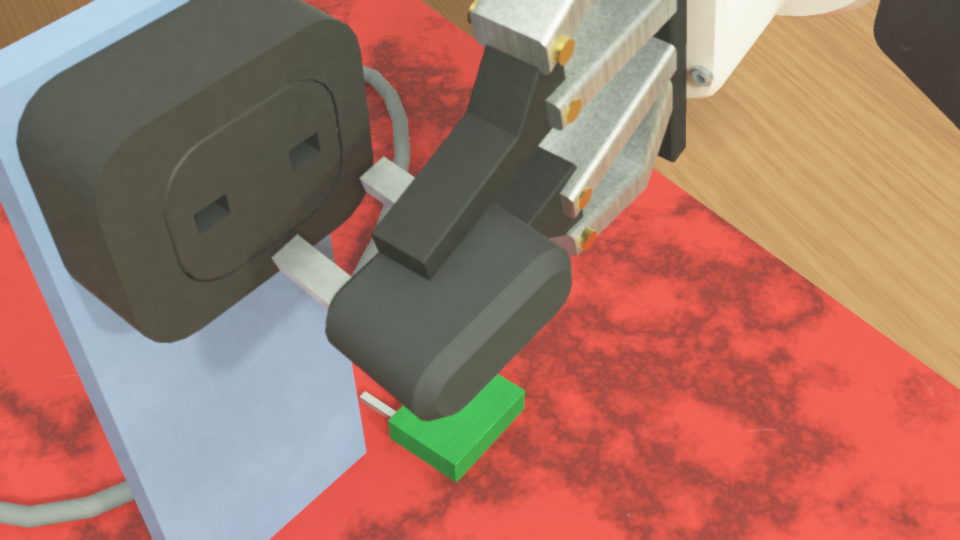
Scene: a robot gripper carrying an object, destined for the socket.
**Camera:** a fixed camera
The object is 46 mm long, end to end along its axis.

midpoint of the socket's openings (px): (259, 182)
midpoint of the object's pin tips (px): (330, 211)
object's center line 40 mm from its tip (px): (480, 323)
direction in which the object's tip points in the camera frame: [-0.69, -0.49, 0.52]
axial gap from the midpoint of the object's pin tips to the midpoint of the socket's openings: 9.5 mm
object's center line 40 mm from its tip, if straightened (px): (494, 316)
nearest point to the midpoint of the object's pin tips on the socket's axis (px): (295, 205)

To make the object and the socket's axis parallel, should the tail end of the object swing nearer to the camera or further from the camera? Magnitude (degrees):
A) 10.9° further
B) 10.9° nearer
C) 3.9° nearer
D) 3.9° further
D

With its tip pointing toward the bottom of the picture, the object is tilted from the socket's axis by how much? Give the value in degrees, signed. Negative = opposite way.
-3.1

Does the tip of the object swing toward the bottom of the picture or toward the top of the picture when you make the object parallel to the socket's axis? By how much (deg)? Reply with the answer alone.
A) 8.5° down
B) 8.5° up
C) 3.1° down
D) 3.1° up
C

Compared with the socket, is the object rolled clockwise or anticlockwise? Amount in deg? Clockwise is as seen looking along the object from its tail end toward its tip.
anticlockwise, 14.1°

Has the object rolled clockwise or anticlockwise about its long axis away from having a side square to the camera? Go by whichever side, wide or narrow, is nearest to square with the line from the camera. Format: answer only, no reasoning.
clockwise

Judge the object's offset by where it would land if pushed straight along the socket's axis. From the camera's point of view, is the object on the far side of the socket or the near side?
The far side

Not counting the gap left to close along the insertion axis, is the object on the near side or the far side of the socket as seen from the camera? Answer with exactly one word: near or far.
far
